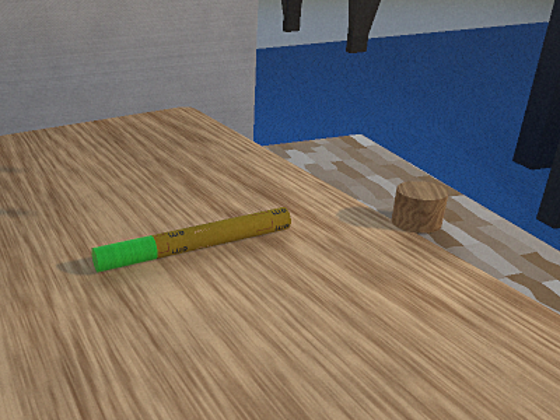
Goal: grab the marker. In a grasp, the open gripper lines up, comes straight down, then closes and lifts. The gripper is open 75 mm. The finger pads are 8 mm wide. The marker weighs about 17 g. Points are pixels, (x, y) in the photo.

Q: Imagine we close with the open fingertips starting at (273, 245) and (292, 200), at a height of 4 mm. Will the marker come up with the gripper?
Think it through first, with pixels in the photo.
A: Way in: clear.
The fingers overlap it by 12 mm from their tips.
They only catch its edge, so the first finger pushes it aside.
Answer: No
